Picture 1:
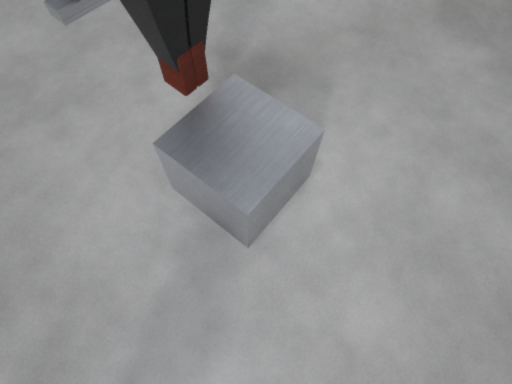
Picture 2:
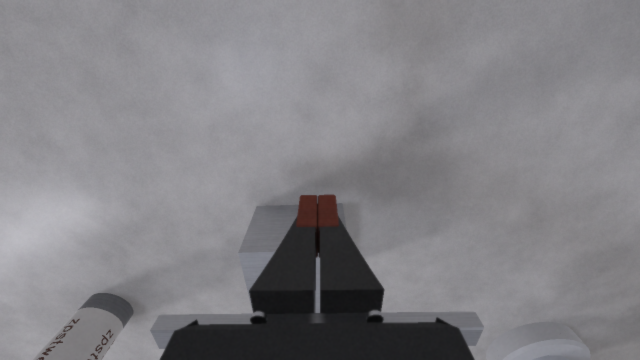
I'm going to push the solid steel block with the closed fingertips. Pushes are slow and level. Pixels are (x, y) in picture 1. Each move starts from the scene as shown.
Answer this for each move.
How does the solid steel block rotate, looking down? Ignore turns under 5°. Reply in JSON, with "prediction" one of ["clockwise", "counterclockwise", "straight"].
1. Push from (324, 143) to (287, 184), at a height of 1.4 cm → {"prediction": "clockwise"}
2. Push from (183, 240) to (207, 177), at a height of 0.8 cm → {"prediction": "clockwise"}
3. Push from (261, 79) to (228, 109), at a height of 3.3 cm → {"prediction": "counterclockwise"}
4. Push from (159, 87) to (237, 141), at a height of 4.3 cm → {"prediction": "straight"}
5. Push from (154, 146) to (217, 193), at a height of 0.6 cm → {"prediction": "counterclockwise"}
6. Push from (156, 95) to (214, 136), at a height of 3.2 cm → {"prediction": "straight"}
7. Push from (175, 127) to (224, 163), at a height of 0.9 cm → {"prediction": "straight"}
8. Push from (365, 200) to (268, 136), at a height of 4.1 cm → {"prediction": "counterclockwise"}
